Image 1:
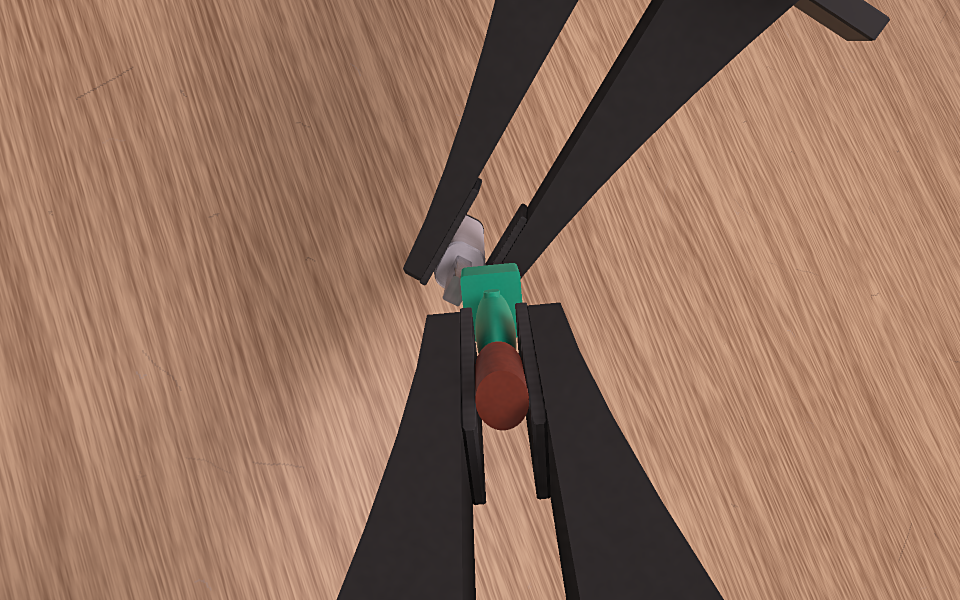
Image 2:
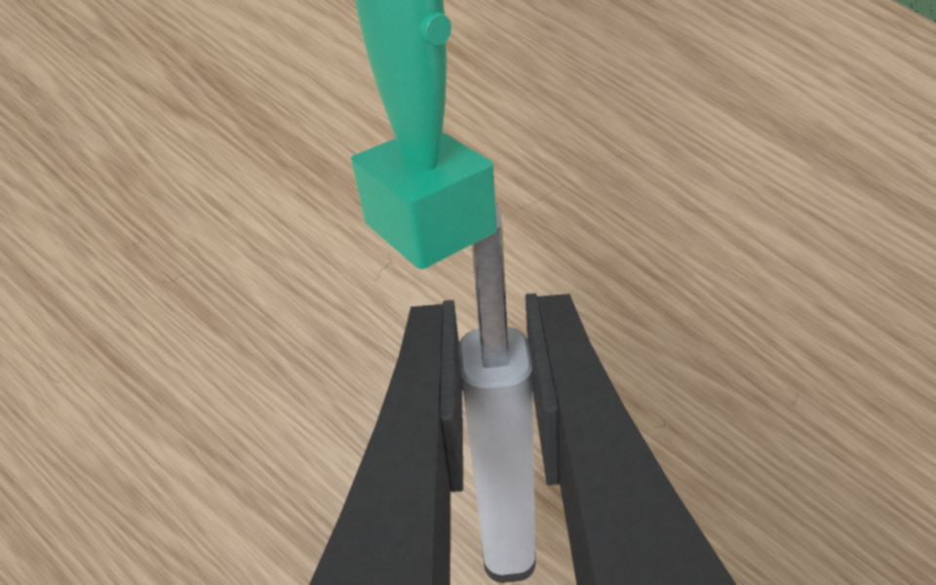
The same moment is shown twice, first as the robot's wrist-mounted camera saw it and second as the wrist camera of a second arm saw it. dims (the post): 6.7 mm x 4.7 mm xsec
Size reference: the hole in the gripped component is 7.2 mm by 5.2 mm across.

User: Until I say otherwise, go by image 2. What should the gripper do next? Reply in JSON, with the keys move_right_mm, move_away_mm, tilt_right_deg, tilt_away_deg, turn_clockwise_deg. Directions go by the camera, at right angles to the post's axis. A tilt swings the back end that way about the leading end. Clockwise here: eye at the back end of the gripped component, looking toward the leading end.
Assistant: {"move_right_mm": 8.1, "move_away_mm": 3.0, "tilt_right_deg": 0, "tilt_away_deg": 0, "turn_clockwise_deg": 33}
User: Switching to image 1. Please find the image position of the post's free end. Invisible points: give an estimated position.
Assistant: (456,291)
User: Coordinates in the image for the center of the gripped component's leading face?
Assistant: (491,296)
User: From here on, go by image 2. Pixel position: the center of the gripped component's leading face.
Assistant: (429,227)
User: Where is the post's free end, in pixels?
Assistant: (484,215)
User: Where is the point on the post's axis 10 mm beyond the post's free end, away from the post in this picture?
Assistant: (480,155)
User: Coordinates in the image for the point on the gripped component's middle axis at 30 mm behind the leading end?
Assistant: (399,11)
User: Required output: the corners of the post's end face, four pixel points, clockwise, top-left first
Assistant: (467,204), (498,201), (502,227), (470,230)
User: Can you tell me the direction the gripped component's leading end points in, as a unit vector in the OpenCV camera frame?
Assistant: [0.08, 0.75, 0.66]
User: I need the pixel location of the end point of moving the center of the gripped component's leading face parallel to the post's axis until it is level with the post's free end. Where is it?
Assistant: (430,233)
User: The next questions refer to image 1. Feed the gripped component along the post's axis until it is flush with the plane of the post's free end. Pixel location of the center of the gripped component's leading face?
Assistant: (491,295)
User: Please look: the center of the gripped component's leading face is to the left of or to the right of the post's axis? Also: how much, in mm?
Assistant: right, 8.6 mm
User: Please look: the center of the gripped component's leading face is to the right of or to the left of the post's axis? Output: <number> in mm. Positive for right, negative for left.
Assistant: 8.6
